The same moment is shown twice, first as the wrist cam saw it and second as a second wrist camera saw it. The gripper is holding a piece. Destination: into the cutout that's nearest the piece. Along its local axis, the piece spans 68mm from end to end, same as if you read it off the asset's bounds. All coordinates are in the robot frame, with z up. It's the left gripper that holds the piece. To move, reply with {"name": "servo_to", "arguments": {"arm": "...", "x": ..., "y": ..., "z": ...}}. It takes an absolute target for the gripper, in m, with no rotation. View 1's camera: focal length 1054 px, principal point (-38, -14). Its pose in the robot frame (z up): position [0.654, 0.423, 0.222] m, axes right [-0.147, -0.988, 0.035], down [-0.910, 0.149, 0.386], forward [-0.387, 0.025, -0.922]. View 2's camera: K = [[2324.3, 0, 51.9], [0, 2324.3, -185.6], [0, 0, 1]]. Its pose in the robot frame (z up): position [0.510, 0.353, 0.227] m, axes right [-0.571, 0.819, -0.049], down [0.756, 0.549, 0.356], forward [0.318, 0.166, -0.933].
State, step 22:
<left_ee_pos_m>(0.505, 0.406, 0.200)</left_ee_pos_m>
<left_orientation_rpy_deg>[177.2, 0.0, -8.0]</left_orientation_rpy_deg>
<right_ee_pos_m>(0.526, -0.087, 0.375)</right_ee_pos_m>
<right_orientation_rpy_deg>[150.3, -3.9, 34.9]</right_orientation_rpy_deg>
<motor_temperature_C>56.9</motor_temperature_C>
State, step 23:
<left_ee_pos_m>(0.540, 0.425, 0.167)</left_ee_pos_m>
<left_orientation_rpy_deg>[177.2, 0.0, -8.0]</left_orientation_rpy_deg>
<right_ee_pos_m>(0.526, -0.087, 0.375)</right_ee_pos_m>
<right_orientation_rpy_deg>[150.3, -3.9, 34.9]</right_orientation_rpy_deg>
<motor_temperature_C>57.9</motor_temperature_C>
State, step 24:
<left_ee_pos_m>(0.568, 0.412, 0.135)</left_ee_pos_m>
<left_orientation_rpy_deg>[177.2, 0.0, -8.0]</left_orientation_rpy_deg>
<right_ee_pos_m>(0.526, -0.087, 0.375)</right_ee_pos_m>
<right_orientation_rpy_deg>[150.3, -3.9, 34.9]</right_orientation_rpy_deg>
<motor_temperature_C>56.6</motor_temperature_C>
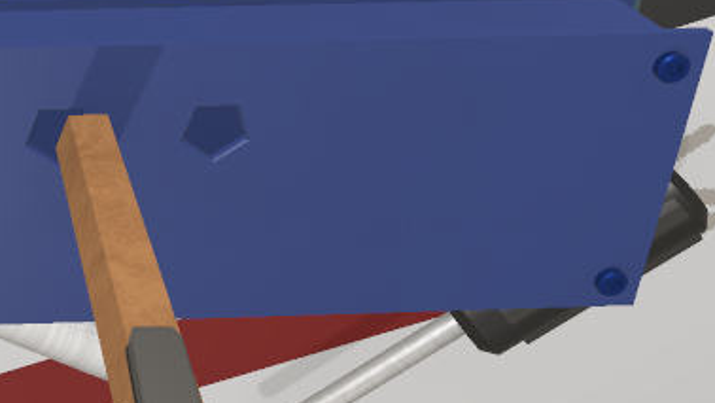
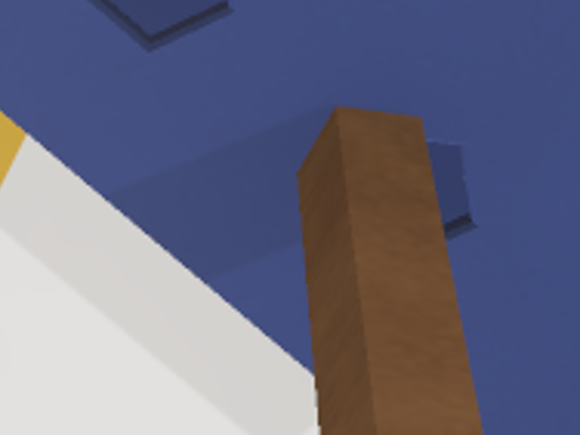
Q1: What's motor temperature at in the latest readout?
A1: 56.6 C
